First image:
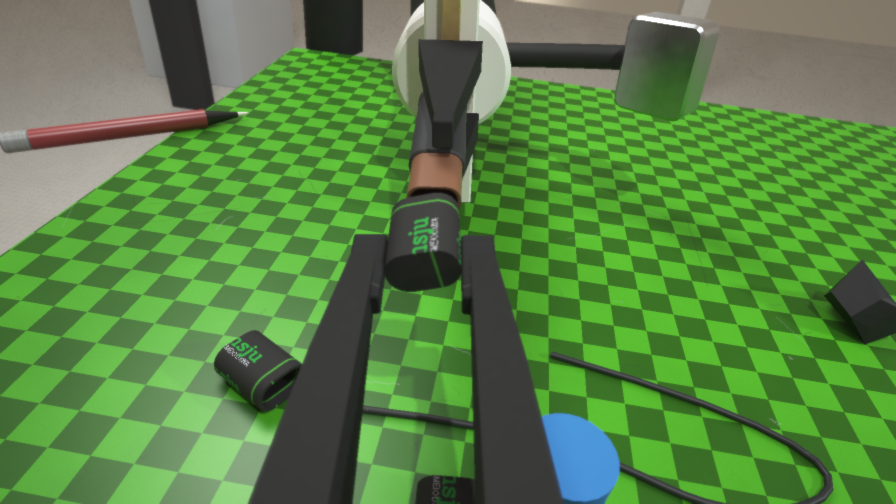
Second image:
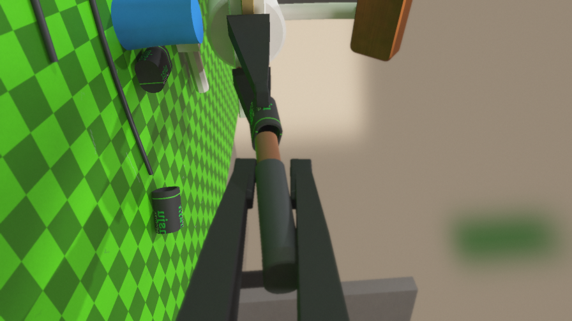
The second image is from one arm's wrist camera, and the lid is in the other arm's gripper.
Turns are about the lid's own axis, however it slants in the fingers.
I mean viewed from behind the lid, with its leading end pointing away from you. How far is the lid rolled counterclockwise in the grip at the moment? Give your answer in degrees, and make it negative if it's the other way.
13
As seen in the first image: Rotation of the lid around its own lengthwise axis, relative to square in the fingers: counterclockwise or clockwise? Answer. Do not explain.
Counterclockwise
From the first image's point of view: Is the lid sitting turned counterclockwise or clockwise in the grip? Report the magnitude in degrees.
13° counterclockwise
